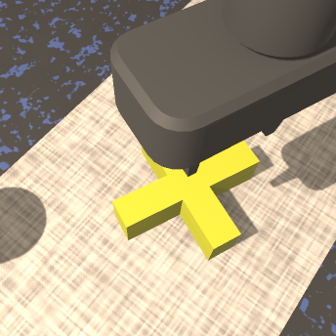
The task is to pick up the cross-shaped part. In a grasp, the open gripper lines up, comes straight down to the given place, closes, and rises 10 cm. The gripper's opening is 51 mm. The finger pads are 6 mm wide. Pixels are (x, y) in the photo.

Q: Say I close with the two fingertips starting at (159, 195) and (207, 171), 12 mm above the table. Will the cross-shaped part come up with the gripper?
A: No.
